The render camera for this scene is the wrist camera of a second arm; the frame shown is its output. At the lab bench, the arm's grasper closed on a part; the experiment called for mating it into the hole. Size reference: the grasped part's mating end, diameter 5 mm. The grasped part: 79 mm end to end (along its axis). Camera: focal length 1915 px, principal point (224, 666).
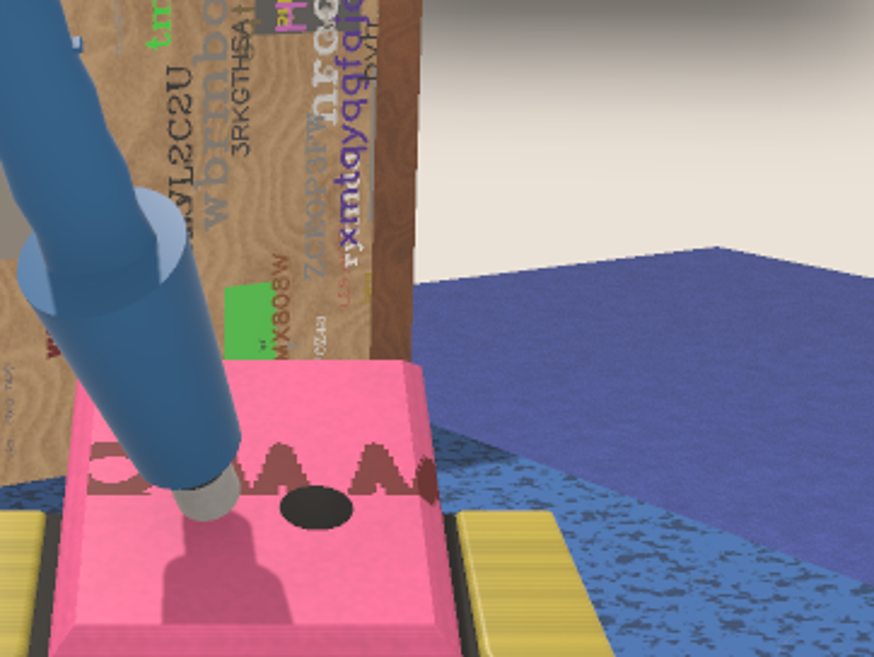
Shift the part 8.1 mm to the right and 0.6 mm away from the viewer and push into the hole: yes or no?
No. Tilt the part's rear end 15° to the right and 15° away from the viewer, pivoting on its tip. Then make that move, and push it straight in.

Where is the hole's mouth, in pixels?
(316, 507)

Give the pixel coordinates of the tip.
(209, 495)

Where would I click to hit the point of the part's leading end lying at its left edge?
(178, 500)

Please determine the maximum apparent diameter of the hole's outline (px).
74 px

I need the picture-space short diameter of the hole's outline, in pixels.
45 px

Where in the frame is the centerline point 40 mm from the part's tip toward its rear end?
(27, 85)

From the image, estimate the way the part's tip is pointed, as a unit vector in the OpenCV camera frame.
[0.26, 0.53, 0.81]

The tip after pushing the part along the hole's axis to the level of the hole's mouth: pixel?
(209, 510)
